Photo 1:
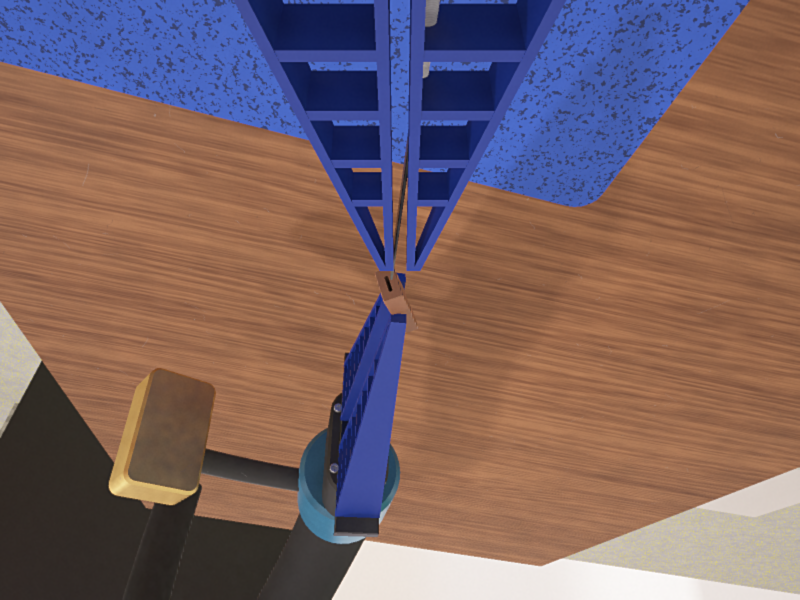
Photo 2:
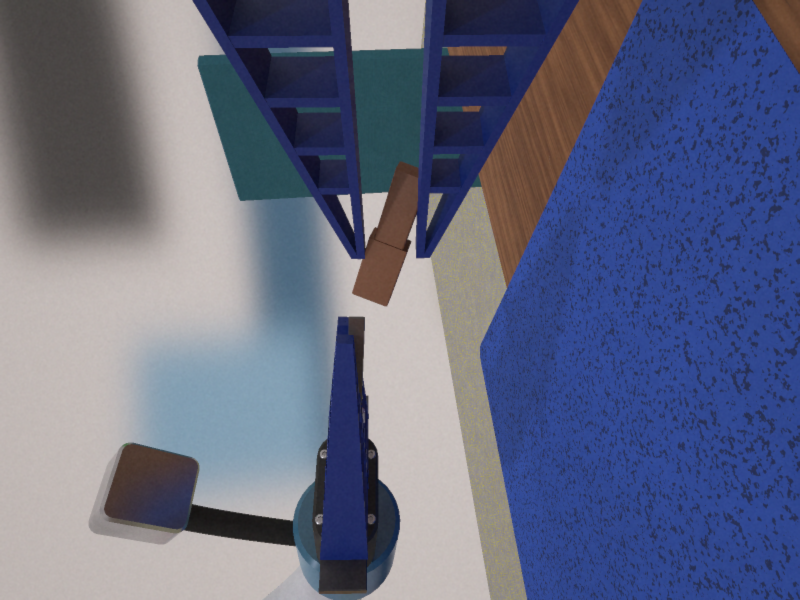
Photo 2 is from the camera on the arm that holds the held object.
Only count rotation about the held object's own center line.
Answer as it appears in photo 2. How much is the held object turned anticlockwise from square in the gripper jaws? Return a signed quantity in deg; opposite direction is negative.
-13.9
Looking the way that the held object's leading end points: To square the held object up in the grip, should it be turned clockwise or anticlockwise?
anticlockwise
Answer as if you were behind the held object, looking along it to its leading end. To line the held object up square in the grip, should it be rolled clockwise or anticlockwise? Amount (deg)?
anticlockwise, 13.9°
